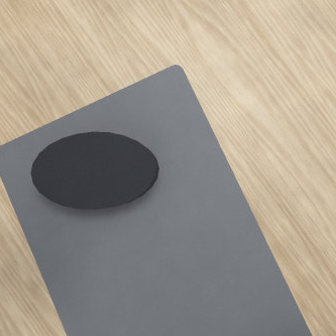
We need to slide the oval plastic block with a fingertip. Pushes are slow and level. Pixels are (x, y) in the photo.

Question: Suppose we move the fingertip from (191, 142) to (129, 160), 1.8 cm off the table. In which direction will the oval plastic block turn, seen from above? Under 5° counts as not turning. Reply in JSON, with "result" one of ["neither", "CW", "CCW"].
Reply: {"result": "neither"}
